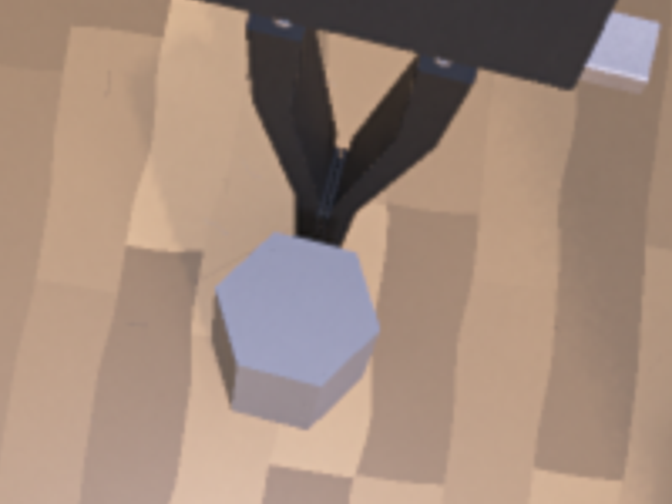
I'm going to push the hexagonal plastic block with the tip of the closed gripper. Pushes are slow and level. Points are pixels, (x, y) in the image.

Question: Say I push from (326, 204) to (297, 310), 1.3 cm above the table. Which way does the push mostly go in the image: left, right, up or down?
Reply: down

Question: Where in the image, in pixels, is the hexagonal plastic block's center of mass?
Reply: (291, 334)

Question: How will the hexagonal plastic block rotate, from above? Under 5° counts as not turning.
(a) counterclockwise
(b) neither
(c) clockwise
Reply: b
